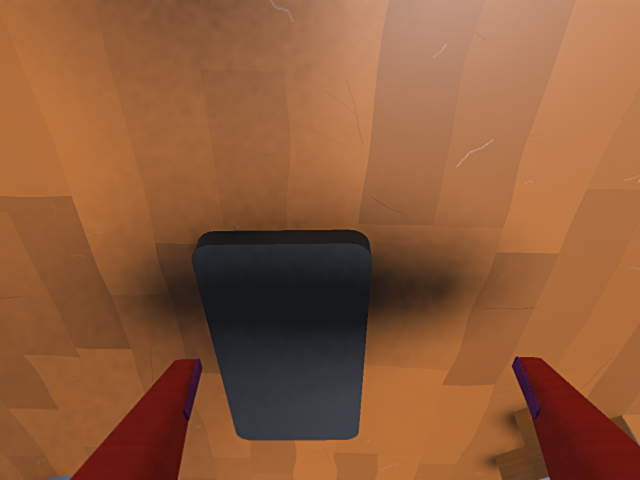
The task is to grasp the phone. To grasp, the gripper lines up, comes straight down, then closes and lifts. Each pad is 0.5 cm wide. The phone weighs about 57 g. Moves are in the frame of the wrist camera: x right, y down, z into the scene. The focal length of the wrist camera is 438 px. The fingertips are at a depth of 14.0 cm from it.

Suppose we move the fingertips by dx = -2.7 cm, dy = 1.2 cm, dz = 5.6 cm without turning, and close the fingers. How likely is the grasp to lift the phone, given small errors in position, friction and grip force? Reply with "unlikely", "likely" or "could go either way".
likely

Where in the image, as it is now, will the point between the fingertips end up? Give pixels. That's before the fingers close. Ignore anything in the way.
(286, 353)

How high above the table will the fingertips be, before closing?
0.4 cm

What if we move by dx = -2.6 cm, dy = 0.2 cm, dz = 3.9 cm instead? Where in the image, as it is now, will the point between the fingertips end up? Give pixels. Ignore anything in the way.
(285, 340)

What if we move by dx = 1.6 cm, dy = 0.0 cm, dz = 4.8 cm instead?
(384, 330)

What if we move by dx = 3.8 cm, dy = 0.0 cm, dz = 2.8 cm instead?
(450, 341)

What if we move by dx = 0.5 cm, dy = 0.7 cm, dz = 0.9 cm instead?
(370, 376)

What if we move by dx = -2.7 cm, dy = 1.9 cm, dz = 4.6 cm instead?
(285, 376)

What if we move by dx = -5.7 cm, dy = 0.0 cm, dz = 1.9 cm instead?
(196, 347)

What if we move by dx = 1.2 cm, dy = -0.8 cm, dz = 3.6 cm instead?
(379, 317)
